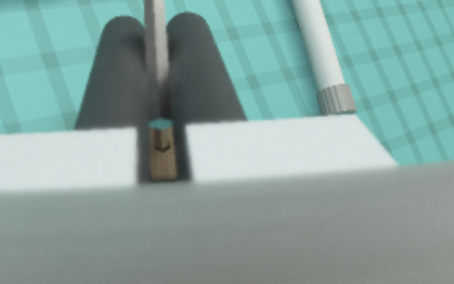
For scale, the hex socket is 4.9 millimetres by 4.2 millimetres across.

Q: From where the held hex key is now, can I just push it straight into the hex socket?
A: Yes. It's lined up and straight, so guide it straight in.
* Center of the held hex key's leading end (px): [161, 141]
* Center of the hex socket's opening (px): [162, 145]
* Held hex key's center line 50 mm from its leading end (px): [156, 56]
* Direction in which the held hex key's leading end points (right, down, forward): [-0.02, 0.48, 0.88]
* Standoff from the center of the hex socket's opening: 2.5 mm
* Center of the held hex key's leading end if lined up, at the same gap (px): [162, 141]
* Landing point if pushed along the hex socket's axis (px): [161, 145]
